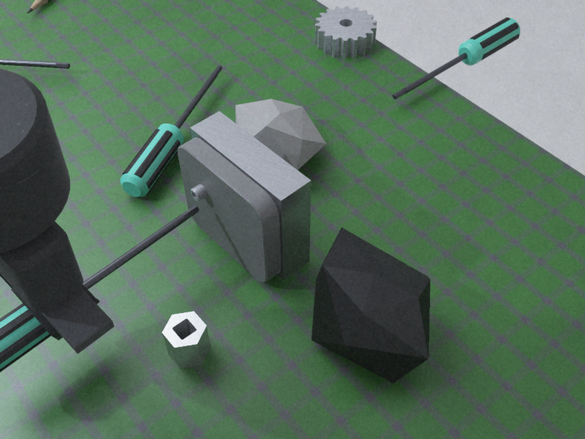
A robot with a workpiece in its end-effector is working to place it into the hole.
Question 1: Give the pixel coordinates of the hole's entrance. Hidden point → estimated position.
[194, 195]
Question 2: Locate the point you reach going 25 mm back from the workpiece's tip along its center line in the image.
[163, 231]
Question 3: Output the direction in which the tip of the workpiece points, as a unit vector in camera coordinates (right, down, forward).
[0.70, -0.54, 0.47]
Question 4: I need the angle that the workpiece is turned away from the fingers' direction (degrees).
90°
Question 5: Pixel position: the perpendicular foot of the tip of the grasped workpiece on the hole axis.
[191, 197]
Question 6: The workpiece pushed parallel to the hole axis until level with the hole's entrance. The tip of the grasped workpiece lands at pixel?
[199, 206]
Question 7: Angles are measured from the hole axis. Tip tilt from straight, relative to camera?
2° away from the camera.
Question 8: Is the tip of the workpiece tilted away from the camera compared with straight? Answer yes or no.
yes
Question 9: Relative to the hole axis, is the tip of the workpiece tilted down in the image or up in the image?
Up
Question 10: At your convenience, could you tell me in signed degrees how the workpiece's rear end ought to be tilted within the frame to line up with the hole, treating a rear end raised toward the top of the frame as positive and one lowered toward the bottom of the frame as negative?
+2°
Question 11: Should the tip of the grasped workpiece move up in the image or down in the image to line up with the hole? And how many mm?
Up, 6.9 mm
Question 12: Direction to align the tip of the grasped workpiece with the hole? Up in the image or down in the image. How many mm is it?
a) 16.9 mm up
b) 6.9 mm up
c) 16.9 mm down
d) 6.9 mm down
b
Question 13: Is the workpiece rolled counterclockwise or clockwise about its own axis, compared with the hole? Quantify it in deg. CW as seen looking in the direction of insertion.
Unclear from this view: probably between 31° clockwise and 28° counterclockwise. A closer look or another angle would help.
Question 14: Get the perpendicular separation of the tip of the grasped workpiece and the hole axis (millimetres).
7.2 mm
